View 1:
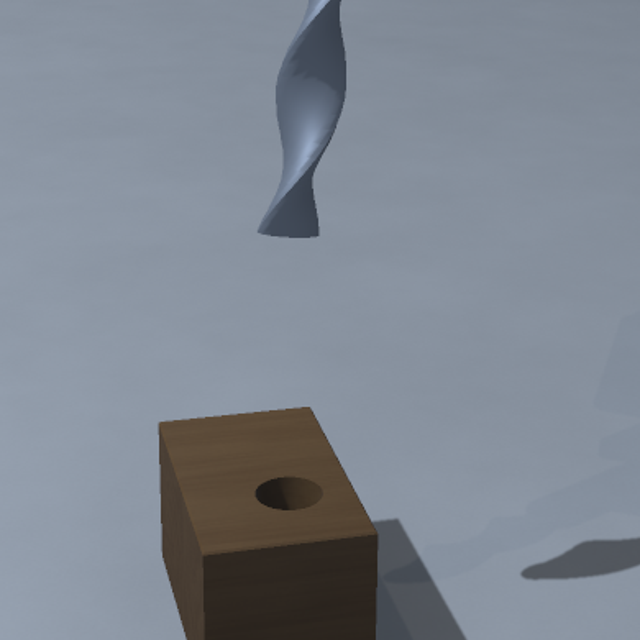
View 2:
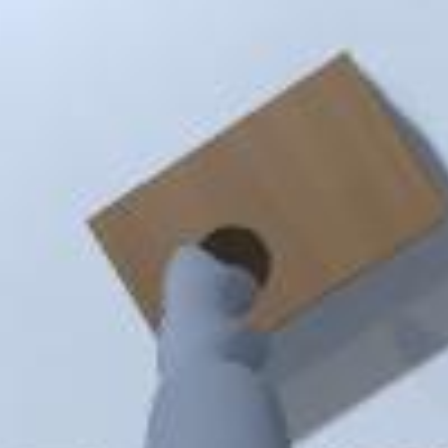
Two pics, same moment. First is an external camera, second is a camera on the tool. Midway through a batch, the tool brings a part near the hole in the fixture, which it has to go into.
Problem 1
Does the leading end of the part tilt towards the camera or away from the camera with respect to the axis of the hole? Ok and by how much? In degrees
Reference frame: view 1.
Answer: towards, 6°

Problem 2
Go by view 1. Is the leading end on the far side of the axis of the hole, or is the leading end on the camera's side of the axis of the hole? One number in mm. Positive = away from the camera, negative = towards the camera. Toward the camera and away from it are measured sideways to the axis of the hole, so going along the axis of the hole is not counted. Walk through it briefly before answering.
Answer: Leading end at [288, 233], hole at [289, 493]
Gap along the axis ≈ 53.0 mm
Pushed straight in, it lands at [288, 484]
Its miss has a component of 8.9 px away from the camera
Scale that way ≈ 2.49 px/mm
Offset = 8.9 / 2.49 = 3.6 mm
So: +3.6

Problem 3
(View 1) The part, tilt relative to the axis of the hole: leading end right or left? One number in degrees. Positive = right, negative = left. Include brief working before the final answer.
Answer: Leading end at [288, 233]
30 mm back along its center line: [312, 76]
If it were straight, that would be at [288, 78]
The difference has a component of 24.4 px right
At about 5.49 px/mm, that's 24.4 / 5.49 = 4.4 mm
Its back end leans asin(4.4 / 30) = 8° that way, so its leading end points left
So: -8

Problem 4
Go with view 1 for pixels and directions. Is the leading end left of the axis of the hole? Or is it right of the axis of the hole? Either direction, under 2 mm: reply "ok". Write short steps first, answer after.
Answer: Leading end at [288, 233], hole at [289, 493]
Gap along the axis ≈ 53.0 mm
Pushed straight in, it lands at [288, 484]
Its miss has a component of 1.0 px left
Scale that way ≈ 5.08 px/mm
Offset = 1.0 / 5.08 = 0.2 mm
So: ok
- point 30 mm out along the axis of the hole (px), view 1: [289, 353]
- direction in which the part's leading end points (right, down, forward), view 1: [-0.16, 0.96, 0.24]
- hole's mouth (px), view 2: [232, 264]
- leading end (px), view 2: [210, 281]
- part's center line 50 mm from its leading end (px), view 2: [214, 372]
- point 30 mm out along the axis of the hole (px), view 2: [209, 278]
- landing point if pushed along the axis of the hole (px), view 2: [251, 255]

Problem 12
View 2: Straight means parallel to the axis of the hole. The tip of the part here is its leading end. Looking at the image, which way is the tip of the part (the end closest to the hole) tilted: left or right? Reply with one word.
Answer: left

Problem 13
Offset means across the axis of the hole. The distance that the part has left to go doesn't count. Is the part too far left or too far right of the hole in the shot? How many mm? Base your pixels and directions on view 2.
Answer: Right, 3.3 mm

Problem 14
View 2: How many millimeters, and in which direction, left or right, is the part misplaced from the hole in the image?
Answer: 3.3 mm, right
